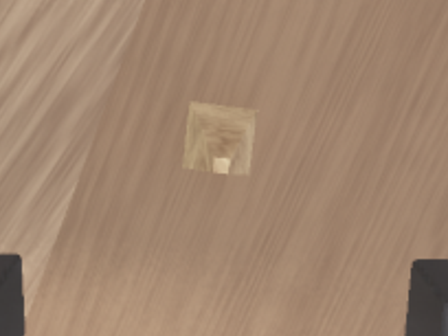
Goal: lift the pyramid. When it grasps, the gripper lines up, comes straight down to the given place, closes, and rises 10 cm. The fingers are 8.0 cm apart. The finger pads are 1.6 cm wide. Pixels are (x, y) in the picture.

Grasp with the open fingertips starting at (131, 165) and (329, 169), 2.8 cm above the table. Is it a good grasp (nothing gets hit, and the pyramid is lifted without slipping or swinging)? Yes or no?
Yes
